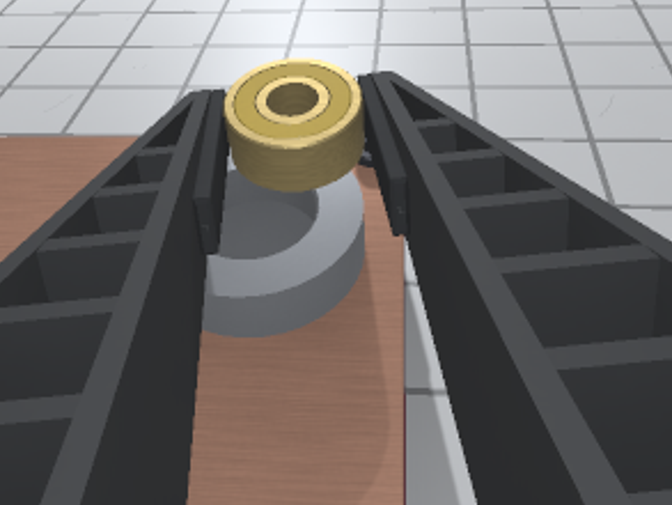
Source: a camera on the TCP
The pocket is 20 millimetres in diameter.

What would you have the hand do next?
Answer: Move the held ball bearing 8.1 mm left and 1.5 mm toward the camera. Then slide it straight in.

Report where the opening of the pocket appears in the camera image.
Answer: (251, 207)

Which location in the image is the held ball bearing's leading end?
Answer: (297, 143)

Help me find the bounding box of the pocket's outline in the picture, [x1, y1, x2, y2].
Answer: [186, 164, 316, 257]

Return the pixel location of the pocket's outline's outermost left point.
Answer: (186, 217)

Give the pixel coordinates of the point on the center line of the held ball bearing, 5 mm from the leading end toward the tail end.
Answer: (294, 117)

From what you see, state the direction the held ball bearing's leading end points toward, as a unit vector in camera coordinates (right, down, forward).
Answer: [0.08, 0.72, 0.69]

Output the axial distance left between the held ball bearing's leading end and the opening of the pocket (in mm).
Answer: 10.3 mm

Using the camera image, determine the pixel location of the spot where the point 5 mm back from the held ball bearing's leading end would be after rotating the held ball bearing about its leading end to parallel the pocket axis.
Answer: (294, 117)

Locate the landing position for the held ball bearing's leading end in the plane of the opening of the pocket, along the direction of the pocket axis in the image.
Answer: (302, 193)
